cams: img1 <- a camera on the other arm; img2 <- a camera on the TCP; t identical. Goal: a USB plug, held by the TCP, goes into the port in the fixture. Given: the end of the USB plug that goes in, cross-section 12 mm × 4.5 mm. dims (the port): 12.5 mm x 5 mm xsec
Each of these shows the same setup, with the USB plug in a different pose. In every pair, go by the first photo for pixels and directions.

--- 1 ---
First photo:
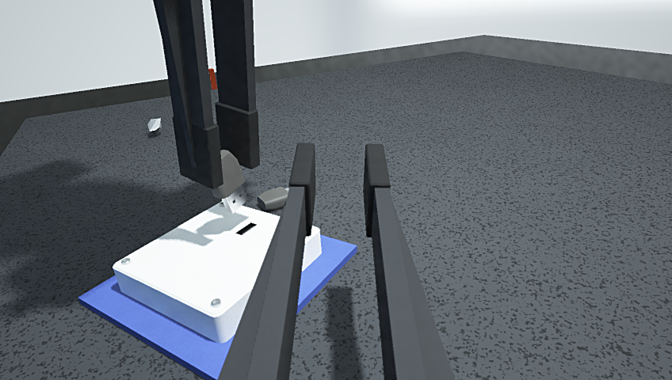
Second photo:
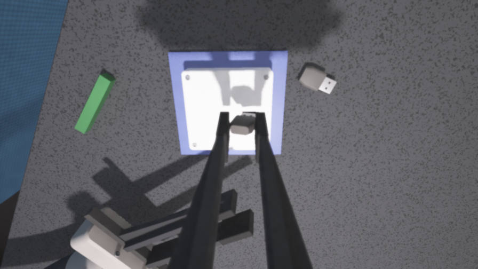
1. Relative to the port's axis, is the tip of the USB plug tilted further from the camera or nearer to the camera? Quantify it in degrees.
Further, 10°
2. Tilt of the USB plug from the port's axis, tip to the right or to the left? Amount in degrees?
Right, 10°
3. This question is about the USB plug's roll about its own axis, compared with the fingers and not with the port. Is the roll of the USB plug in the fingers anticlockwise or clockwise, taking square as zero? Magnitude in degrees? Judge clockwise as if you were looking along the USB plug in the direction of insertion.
0°
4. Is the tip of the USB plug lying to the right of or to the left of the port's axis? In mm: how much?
Left, 2.3 mm
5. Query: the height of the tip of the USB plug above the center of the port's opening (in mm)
13.4 mm

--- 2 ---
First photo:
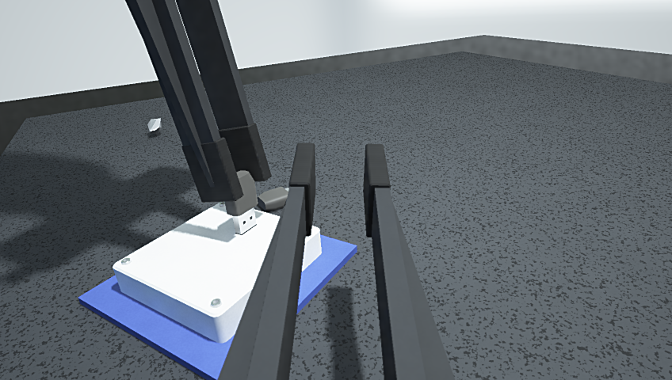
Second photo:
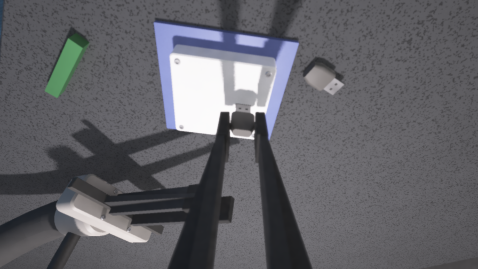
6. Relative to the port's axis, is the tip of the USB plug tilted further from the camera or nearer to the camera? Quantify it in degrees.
0°
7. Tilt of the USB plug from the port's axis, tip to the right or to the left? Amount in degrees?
0°
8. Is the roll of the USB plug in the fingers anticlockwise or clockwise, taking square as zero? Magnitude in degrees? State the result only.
Clockwise, 7°
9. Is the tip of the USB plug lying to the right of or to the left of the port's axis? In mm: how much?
Left, 0.1 mm
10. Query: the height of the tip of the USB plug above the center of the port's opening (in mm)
0.2 mm

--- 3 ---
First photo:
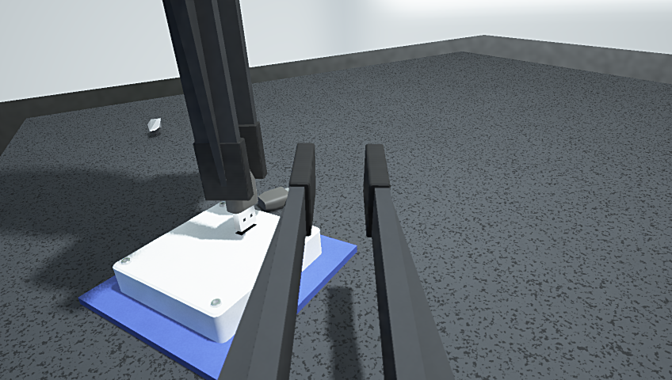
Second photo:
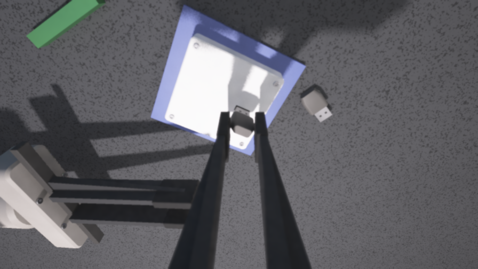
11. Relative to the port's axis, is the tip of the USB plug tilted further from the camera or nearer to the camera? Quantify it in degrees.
0°
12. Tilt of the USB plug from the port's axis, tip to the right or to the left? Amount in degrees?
Left, 1°
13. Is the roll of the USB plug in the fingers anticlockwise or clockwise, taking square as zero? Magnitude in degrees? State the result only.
Clockwise, 25°
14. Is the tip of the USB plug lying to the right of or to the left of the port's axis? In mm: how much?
Right, 0.2 mm
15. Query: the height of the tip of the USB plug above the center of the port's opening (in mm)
1.6 mm
